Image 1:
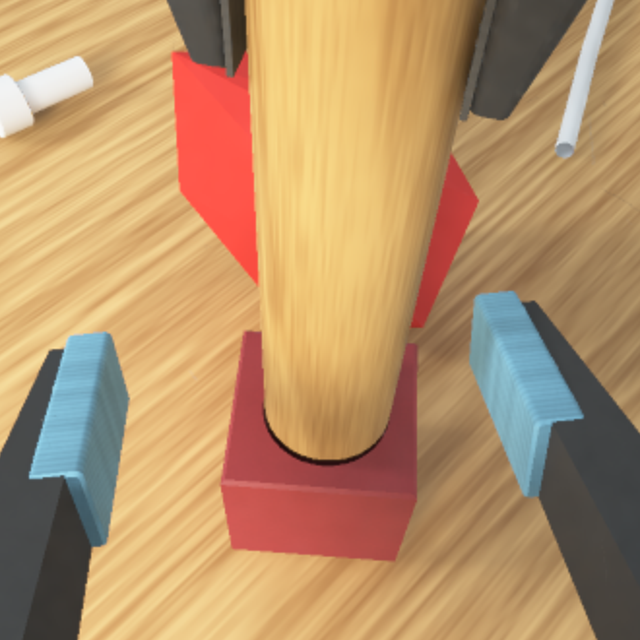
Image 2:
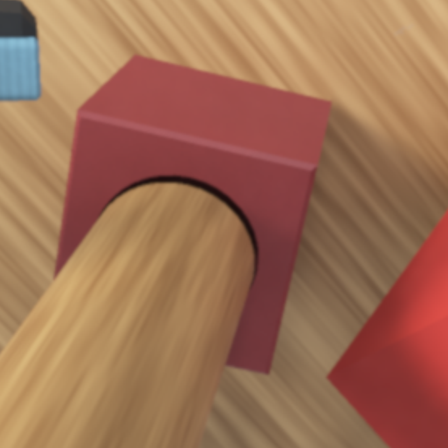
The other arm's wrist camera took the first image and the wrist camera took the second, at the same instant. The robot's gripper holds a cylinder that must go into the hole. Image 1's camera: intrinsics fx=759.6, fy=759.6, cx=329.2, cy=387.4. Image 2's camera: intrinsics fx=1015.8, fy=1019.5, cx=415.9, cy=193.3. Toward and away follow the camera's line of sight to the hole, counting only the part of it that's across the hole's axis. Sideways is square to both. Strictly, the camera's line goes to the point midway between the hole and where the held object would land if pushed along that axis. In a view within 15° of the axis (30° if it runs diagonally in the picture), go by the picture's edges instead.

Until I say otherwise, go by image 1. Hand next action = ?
It's lined up and straight, so guide it straight in.
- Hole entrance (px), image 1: [326, 408]
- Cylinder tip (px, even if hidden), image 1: [327, 408]
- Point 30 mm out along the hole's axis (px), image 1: [333, 323]
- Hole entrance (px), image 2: [176, 252]
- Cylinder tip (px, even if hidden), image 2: [175, 254]
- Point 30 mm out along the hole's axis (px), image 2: [130, 344]
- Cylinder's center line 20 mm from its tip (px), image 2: [146, 311]
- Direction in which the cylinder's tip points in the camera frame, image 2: [-0.01, -0.36, 0.93]
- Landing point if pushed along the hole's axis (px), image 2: [175, 253]
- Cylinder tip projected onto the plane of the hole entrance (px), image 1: [327, 408]
